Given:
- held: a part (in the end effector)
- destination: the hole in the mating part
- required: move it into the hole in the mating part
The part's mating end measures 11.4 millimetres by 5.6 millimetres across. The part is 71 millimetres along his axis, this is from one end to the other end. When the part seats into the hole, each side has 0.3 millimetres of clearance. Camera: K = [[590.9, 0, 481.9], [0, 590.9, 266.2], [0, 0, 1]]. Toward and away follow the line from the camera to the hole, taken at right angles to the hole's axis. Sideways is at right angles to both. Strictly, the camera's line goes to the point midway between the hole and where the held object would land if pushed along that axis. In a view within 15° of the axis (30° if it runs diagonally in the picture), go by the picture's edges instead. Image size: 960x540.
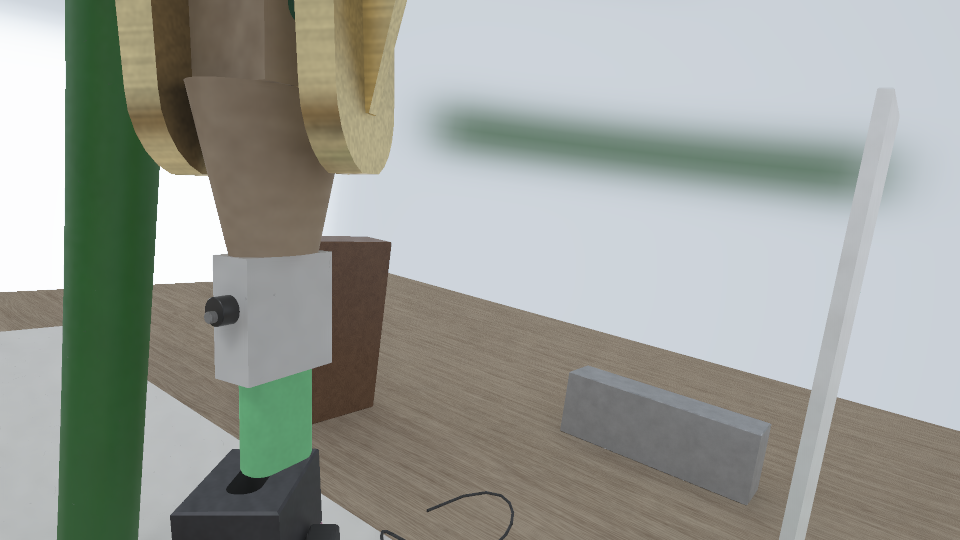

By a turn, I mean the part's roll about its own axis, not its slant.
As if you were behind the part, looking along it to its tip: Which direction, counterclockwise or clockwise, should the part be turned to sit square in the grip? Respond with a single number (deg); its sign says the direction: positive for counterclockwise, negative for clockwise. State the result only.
21
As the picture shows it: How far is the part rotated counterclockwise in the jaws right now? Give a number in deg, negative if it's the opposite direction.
-21
